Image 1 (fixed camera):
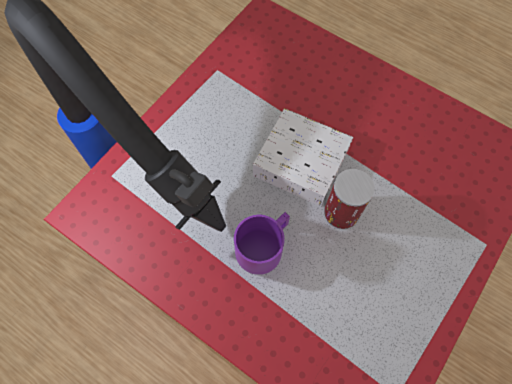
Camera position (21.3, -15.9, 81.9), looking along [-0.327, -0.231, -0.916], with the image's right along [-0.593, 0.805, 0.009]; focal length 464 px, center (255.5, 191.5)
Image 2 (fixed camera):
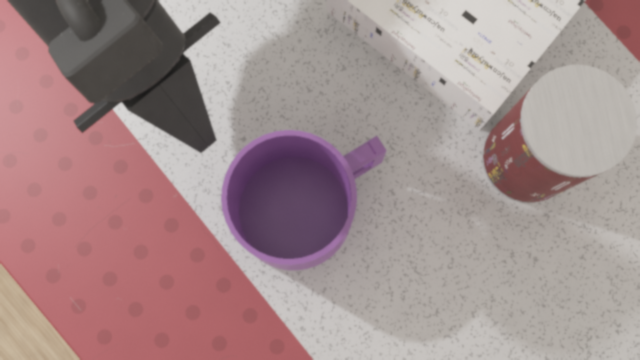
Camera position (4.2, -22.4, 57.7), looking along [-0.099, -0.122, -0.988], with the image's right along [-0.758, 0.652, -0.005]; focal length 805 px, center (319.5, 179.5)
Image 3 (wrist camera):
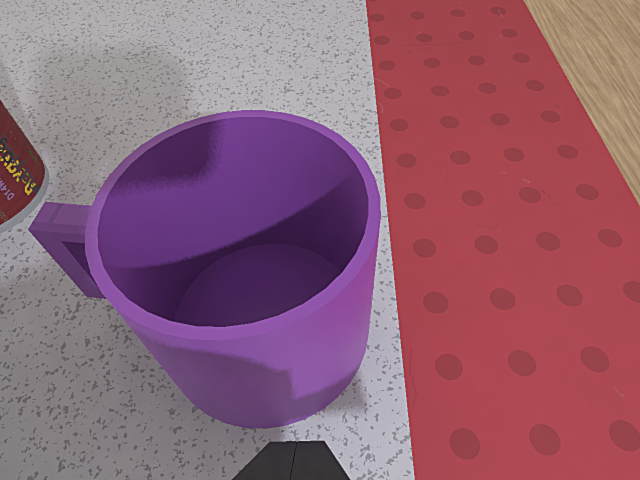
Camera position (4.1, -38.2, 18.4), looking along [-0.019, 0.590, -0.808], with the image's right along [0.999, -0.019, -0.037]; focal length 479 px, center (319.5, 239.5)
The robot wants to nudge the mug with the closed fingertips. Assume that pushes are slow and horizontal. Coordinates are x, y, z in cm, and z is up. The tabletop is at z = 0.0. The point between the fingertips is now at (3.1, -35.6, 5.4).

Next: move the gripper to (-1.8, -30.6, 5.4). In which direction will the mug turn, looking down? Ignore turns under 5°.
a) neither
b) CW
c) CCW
b

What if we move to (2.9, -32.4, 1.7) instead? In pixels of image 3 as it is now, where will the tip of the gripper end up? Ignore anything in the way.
(300, 387)

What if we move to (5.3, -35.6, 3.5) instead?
(379, 475)

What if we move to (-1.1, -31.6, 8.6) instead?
(120, 265)
